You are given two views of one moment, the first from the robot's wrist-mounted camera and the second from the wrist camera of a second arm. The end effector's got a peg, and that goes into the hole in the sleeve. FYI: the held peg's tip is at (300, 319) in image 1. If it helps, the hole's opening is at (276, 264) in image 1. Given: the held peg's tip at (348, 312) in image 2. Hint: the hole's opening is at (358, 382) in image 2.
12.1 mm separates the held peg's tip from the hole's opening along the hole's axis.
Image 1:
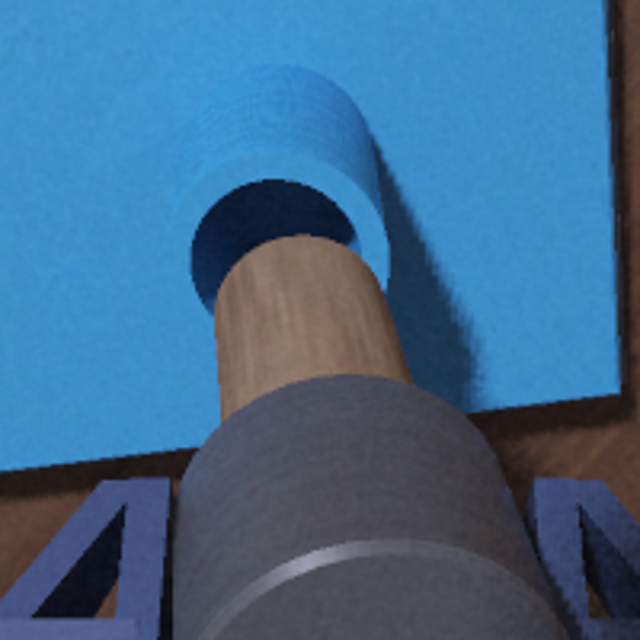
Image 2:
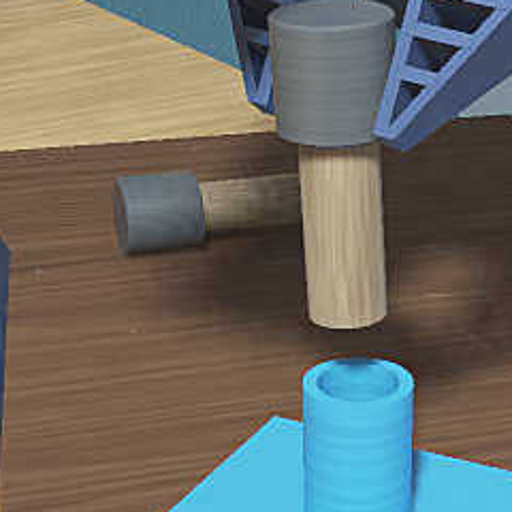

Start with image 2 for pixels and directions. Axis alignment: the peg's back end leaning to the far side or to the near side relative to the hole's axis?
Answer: Far side
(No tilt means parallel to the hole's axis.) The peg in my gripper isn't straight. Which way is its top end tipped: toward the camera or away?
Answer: Away from the camera.
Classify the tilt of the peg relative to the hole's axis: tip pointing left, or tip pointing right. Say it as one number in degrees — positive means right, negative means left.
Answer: 3
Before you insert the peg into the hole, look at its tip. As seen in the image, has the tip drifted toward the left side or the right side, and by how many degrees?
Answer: The right side, 3 degrees
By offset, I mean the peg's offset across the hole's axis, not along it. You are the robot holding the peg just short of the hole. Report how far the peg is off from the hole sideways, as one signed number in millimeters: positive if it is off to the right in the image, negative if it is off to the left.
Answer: -1.7 mm
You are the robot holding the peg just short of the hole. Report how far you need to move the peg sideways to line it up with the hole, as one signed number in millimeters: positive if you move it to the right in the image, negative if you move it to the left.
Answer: +1.7 mm
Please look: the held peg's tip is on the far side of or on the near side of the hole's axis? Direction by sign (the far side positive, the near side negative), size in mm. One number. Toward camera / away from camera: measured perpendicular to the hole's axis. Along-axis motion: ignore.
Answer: 0.8
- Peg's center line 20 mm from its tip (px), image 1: (325, 442)
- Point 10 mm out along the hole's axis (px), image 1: (275, 311)
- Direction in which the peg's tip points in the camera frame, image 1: [-0.10, -0.52, 0.85]
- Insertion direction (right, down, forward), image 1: [-0.03, -0.52, 0.85]
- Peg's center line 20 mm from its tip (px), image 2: (341, 194)
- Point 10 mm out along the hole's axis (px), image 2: (358, 326)
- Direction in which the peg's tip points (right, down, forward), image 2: [0.01, 0.92, 0.40]
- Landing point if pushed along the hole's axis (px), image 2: (347, 379)
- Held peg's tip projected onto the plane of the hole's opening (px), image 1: (299, 260)
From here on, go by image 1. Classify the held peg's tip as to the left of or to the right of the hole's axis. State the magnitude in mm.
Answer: 1.9 mm right
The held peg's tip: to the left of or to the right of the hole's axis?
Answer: Right
